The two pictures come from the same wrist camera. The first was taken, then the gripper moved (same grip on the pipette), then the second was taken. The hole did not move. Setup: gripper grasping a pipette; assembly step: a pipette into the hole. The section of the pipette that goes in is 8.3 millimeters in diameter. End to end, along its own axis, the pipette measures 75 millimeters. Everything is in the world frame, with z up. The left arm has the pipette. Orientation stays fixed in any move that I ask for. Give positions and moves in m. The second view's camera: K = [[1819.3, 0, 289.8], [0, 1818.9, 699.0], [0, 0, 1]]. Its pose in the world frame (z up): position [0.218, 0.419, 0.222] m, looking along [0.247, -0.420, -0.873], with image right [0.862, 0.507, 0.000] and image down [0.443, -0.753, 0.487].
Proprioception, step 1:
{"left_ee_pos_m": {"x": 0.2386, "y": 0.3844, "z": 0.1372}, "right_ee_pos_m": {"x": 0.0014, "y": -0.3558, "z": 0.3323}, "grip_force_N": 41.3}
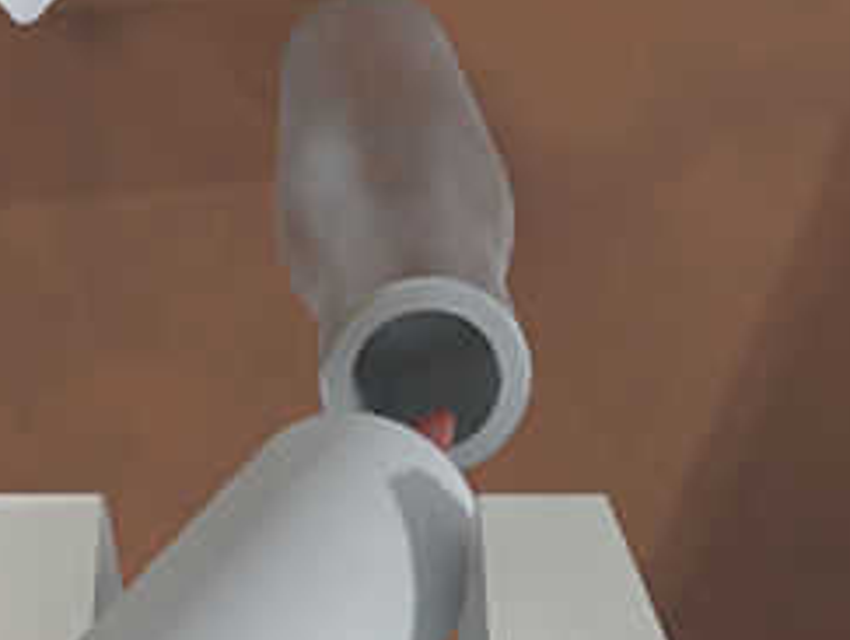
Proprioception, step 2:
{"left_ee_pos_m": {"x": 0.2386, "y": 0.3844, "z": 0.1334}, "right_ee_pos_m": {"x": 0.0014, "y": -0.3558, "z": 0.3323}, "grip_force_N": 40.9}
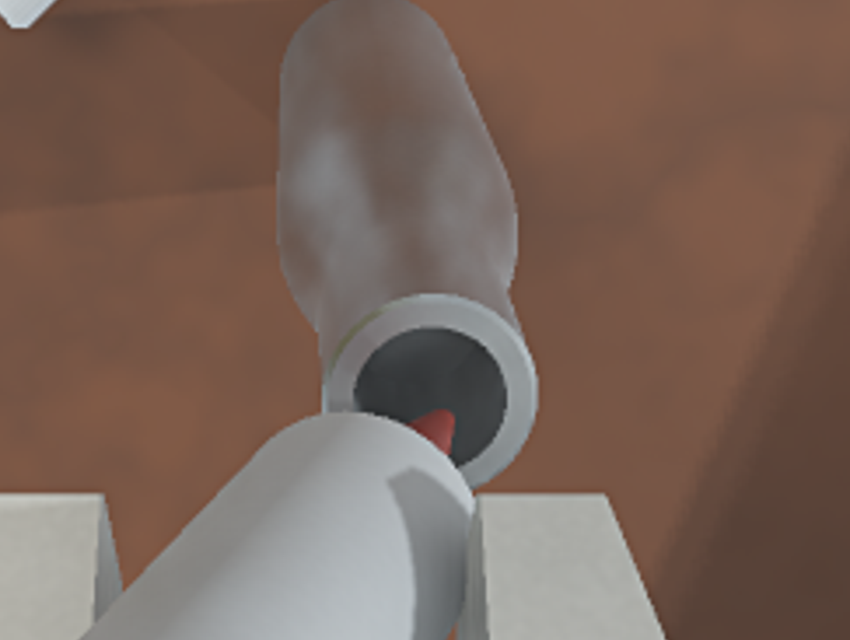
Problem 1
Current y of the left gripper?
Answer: 0.3844 m

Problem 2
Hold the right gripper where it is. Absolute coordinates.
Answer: {"x": 0.0014, "y": -0.3558, "z": 0.3323}

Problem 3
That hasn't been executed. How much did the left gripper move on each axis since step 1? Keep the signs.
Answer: {"x": 0.0000, "y": 0.0000, "z": -0.0038}
